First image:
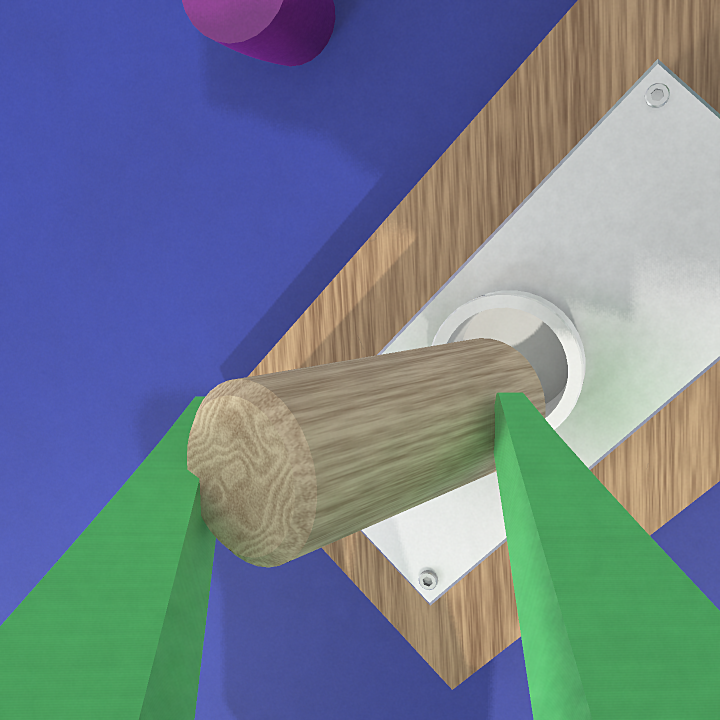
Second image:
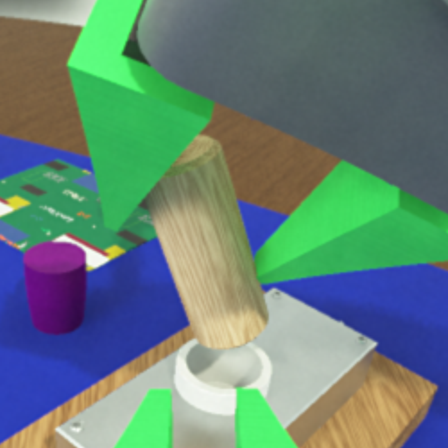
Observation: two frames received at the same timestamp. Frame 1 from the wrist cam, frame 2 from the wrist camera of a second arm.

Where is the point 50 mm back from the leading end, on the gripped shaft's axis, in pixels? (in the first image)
(323, 451)
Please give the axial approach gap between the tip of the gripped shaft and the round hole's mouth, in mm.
19 mm
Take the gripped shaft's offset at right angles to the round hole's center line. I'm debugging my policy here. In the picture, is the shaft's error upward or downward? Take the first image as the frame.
Downward
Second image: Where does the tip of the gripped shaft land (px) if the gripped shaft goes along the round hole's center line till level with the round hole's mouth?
(226, 368)
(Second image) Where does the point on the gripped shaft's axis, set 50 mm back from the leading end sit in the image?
(191, 201)
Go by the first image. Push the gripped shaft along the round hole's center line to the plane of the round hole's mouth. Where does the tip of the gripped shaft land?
(504, 384)
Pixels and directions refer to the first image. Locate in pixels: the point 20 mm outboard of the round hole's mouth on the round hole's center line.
(488, 386)
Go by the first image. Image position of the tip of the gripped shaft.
(490, 401)
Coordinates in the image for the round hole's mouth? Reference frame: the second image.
(224, 362)
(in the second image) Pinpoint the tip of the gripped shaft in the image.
(232, 327)
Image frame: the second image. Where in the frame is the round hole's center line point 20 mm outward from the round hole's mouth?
(231, 319)
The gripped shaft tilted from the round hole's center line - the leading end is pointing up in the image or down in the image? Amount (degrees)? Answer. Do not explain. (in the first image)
Down, 0.7°
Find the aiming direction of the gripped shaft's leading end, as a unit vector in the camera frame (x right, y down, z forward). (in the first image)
[0.65, -0.11, 0.75]
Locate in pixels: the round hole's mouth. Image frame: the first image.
(503, 370)
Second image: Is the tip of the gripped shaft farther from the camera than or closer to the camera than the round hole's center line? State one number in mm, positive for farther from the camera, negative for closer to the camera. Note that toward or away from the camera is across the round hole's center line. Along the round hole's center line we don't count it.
-3
